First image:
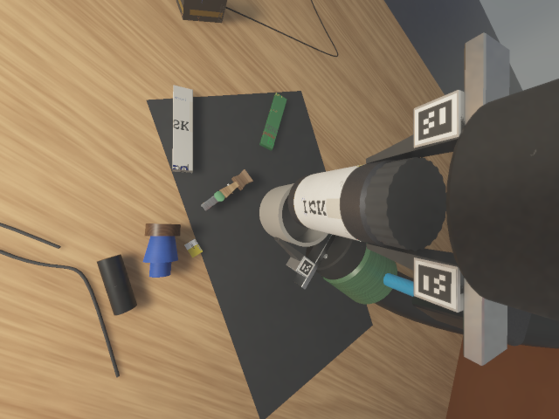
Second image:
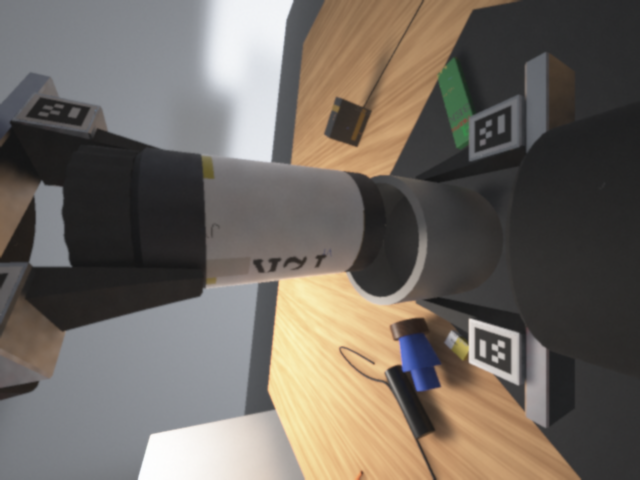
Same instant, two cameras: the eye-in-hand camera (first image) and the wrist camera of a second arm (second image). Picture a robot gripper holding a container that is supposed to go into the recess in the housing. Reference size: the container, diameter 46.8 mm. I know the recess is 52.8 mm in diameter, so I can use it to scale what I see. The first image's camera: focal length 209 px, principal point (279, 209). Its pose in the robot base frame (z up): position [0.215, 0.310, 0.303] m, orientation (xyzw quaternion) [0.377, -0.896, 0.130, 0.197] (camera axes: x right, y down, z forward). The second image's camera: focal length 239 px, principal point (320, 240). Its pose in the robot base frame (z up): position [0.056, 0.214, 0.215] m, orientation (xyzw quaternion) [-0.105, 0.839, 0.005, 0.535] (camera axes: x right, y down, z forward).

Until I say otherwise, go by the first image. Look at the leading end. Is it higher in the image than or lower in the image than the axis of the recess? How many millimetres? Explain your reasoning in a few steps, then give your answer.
Leading end at (310, 201), recess at (308, 214)
Gap along the axis ≈ 5.2 mm
Pushed straight in, it lands at (307, 201)
Its miss has a component of 12.2 px toward the top of the picture
Scale that way ≈ 1.09 px/mm
Offset = 12.2 / 1.09 = 11.2 mm
Final answer: higher, 11.2 mm
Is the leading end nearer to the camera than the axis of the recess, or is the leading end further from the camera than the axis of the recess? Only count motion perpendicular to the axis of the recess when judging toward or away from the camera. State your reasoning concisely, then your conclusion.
The first image: leading end at (310, 201), recess at (308, 214)
The second image: leading end at (354, 222), recess at (373, 240)
Let g be the gap along the axis, d the offset away from the first image's camera, and s the offset downward in the first image
s ≈ -11.2 mm
In the first image it looks 1.4 mm out along the axis: 0.53 g + 0.84 d + 0.05 s = 1.4
In the second image it looks 8.7 mm out along the axis: 0.77 g - 0.52 d - 0.37 s = 8.7
Solving: g = 5.3 mm, d = -1.0 mm
Final answer: nearer
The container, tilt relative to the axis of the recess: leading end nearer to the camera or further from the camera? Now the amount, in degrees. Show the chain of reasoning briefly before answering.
If it were straight, the container would be seen about 33° from end-on
It's seen about 32° from end-on
Its back end leans 33 - 32 = 1° nearer to the camera, so its leading end points further from the camera
Final answer: further, 1°
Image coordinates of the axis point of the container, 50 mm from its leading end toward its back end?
(350, 202)
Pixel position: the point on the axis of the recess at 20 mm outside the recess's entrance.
(321, 214)
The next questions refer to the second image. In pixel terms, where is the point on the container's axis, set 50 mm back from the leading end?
(250, 222)
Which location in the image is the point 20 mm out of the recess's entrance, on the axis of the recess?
(336, 240)
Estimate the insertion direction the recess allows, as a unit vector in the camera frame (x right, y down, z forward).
[0.89, 0.00, 0.45]
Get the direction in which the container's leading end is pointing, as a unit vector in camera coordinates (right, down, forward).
[0.89, -0.03, 0.46]
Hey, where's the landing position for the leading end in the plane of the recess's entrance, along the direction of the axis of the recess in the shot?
(363, 222)
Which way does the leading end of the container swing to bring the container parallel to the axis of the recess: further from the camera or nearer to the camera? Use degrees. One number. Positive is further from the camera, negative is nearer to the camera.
-1
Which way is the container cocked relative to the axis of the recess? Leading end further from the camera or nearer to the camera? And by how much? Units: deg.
further, 1°
